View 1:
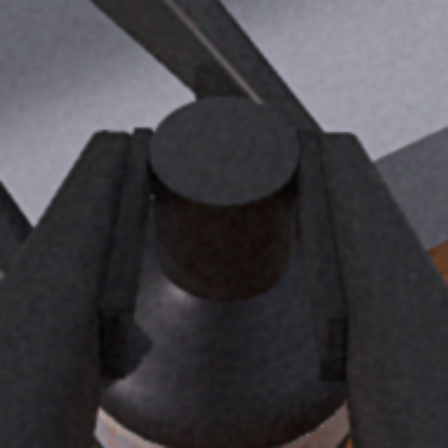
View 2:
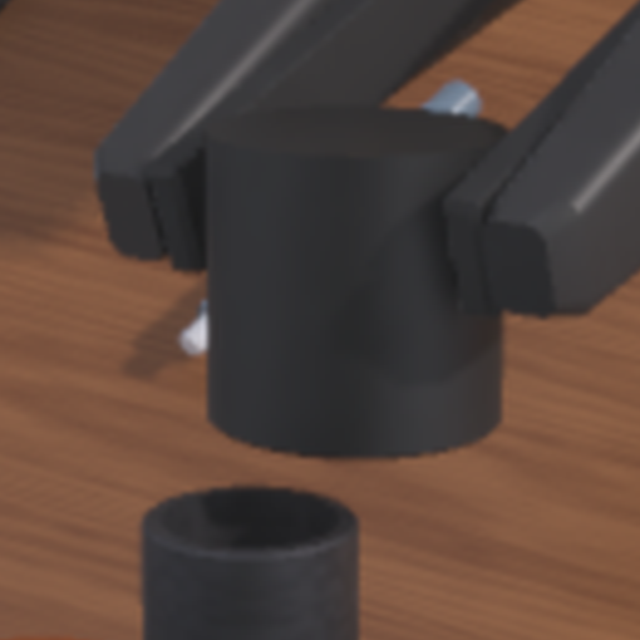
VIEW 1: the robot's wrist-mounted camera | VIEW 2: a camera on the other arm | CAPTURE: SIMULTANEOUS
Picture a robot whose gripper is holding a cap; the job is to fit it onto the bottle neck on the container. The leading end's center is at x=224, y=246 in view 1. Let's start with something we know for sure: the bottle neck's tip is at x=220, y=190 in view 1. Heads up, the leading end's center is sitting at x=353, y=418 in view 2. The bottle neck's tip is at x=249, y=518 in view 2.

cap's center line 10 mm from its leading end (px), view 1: x=224, y=191
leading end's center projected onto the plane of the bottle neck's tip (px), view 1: x=224, y=260
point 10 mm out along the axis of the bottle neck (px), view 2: x=249, y=344
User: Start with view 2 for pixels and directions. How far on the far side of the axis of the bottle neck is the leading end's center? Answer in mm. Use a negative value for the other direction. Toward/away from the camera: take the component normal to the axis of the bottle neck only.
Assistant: 10.3
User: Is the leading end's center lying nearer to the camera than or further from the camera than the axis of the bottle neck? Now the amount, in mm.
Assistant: 10.3 mm further
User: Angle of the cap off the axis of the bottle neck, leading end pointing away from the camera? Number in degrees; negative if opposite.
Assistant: 0
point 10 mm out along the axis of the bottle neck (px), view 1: x=220, y=137
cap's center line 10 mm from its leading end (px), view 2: x=355, y=253
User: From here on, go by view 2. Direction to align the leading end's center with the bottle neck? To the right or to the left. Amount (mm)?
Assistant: 6.0 mm left
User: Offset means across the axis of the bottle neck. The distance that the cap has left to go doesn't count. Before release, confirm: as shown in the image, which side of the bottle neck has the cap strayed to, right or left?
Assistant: Right
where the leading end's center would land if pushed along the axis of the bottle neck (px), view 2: x=353, y=463
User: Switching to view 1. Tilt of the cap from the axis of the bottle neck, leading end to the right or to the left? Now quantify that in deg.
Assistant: 0°
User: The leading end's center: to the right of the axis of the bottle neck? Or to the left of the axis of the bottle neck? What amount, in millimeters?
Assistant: 0.6 mm right
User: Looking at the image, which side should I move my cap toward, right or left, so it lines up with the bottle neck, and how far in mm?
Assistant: Left, 0.6 mm
